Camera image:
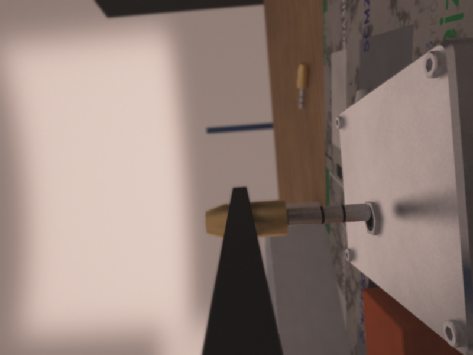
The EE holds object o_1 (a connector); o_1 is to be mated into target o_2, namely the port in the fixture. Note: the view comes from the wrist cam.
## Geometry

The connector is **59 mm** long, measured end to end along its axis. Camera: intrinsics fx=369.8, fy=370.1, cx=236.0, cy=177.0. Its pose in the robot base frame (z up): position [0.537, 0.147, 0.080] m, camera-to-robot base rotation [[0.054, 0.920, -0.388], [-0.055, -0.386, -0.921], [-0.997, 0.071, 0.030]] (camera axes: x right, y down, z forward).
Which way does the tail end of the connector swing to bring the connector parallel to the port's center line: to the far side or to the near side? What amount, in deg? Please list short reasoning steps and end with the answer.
If it were straight, the connector would be seen about 73° from end-on
It's seen about 73° from end-on
Its tail end leans 73 - 73 = 0°
Answer: 0°
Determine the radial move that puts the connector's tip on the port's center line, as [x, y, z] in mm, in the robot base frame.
[-0.7, -11.4, 0.0]
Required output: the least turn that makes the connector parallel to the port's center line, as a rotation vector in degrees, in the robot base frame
[0, 0, 0]
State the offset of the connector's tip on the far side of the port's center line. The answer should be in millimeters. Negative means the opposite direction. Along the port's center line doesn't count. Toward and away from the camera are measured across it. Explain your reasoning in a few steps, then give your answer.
Tip at (368, 211), port at (369, 218)
Gap along the axis ≈ 3.4 mm
Pushed straight in, it lands at (378, 211)
Its miss has a component of 9.8 px to the near side
Scale that way ≈ 0.88 px/mm
Offset = 9.8 / 0.88 = 11.1 mm
Answer: -11.1
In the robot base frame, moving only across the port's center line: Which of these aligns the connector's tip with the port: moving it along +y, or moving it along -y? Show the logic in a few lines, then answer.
Move toward the bottom of the picture ≈ 2.3 mm, along [0.96, -0.27, 0.00]
Move to the far side ≈ 11.1 mm, along [-0.27, -0.96, 0.00]
y: 2.3 × -0.27 + 11.1 × -0.96 = -11.3 mm
Answer: -y
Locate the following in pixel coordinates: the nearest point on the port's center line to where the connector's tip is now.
(360, 218)
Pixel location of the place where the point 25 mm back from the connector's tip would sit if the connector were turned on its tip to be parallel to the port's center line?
(299, 216)
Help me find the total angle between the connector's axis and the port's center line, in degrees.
0
